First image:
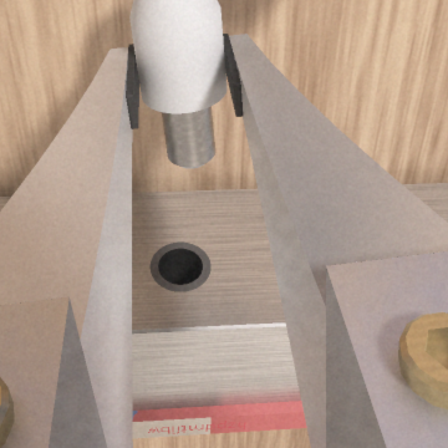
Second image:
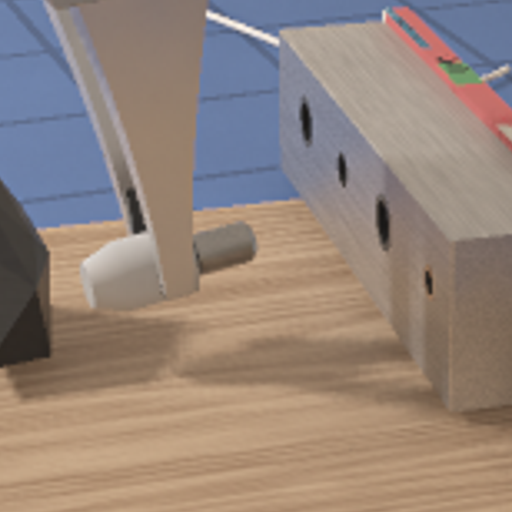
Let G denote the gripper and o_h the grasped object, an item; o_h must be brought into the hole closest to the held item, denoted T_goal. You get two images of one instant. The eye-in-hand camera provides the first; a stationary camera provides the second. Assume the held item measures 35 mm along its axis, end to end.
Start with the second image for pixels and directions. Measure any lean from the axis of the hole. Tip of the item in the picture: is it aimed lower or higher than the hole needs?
higher

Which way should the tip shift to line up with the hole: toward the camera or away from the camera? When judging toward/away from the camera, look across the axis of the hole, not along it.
Toward

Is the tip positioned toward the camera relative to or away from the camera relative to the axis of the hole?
Away
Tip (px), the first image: x=192, y=158
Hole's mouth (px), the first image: x=180, y=266
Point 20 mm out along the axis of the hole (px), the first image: x=182, y=195
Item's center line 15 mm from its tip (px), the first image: x=183, y=85
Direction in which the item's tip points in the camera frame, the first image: [0.09, 0.88, 0.46]
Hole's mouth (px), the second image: x=383, y=222
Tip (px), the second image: x=252, y=239
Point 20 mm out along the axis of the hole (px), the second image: x=290, y=232
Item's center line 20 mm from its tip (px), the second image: x=160, y=265
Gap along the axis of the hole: 27.6 mm
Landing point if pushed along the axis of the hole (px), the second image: x=380, y=225
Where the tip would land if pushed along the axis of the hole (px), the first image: x=188, y=260

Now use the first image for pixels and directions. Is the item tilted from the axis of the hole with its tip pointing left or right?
Right
